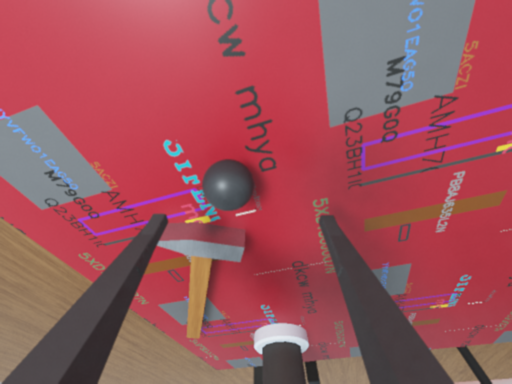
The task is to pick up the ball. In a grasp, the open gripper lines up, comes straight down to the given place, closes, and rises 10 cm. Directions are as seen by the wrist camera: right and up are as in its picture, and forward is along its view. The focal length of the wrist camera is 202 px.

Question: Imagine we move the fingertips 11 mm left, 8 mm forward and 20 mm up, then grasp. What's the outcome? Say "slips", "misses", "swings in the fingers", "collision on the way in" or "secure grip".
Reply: secure grip

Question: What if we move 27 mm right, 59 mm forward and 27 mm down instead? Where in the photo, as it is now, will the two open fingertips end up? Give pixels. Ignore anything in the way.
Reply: (222, 237) and (327, 238)

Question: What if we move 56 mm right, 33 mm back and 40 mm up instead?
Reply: (249, 147) and (447, 149)

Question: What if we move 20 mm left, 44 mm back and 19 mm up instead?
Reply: (83, 188) and (306, 190)

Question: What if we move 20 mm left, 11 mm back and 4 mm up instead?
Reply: (128, 213) and (293, 214)
